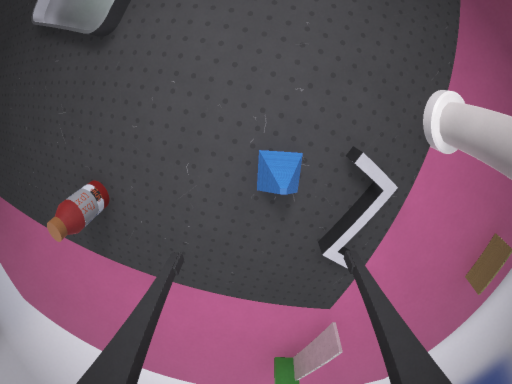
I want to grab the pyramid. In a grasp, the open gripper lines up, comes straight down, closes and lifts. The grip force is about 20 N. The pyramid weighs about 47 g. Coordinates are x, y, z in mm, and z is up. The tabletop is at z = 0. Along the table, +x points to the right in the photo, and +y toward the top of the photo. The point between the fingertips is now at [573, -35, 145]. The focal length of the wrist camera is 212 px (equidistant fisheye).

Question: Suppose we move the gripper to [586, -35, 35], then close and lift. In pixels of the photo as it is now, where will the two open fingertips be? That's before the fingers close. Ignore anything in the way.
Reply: [228, 183] and [322, 182]

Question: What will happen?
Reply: It's held firmly, and lifts cleanly.

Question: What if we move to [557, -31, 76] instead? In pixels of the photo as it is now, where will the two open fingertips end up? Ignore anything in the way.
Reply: [189, 198] and [302, 196]

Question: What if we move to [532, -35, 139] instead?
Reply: [133, 243] and [277, 249]

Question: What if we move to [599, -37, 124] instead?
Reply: [228, 239] and [366, 234]

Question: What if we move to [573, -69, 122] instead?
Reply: [200, 266] and [325, 265]
